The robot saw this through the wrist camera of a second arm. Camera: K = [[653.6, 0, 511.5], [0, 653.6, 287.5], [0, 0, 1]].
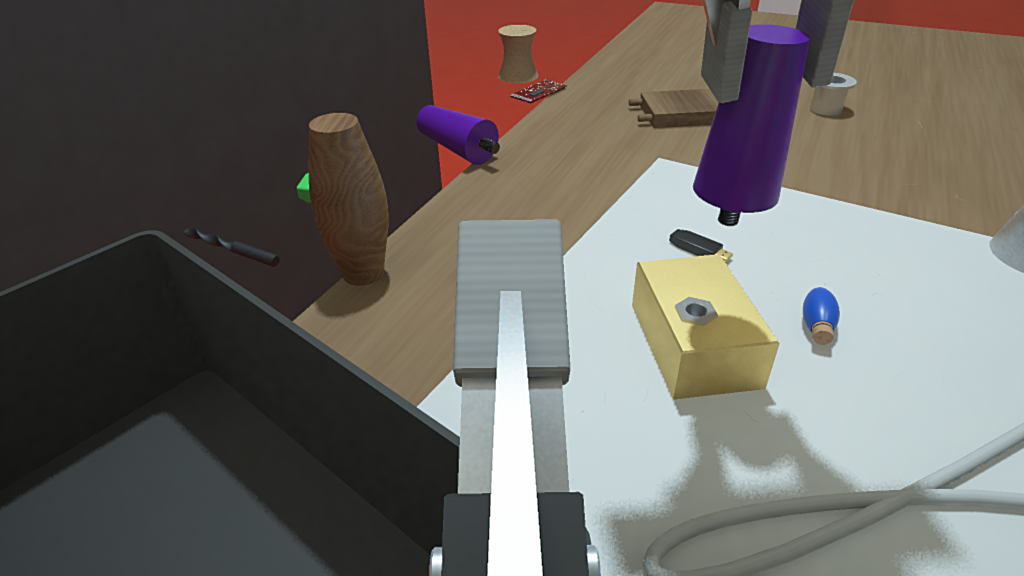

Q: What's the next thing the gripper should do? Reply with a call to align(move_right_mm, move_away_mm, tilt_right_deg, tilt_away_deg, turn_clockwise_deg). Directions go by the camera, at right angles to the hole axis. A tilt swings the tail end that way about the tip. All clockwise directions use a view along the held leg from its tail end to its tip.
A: align(-5.1, -3.5, -2, -1, 0)
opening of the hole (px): (696, 309)
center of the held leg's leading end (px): (727, 221)
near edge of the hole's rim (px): (694, 315)
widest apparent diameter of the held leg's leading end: 21 px
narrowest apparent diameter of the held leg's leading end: 10 px
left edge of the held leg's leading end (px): (717, 219)
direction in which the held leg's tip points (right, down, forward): [-0.02, 0.79, 0.61]
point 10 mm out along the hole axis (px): (699, 290)
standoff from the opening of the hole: 42.2 mm
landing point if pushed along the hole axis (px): (709, 307)
